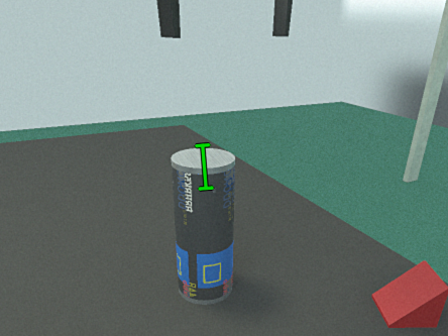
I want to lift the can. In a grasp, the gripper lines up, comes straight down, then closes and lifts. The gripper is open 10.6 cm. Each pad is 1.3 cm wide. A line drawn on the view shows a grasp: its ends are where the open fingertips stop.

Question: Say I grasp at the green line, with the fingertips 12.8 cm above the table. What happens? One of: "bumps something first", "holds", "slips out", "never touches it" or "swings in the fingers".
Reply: holds
